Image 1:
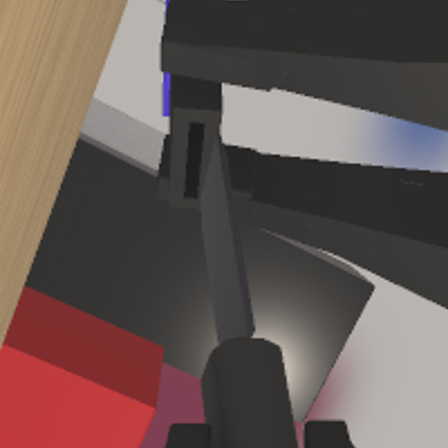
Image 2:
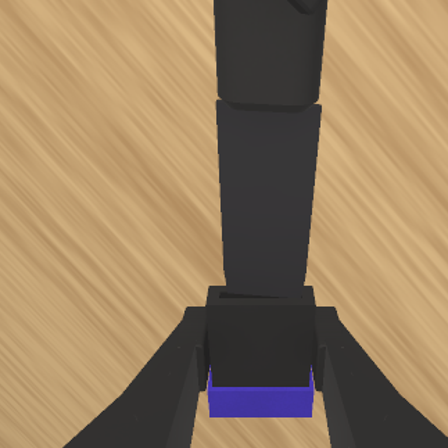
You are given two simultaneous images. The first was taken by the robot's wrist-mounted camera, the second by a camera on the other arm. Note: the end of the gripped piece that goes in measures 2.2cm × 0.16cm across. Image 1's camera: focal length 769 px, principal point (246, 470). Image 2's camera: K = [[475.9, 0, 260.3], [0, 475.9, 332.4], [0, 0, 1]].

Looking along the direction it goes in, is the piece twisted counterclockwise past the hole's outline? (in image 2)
No.
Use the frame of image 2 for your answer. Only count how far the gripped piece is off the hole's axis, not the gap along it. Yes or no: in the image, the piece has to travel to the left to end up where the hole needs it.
Yes
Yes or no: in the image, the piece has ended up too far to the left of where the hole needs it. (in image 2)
No
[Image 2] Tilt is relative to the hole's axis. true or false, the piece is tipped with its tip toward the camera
false
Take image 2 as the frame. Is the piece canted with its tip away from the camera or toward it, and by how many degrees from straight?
Tip away from the camera, 6°
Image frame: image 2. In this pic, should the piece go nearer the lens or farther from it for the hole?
Farther
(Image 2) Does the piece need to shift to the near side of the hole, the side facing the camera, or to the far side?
far
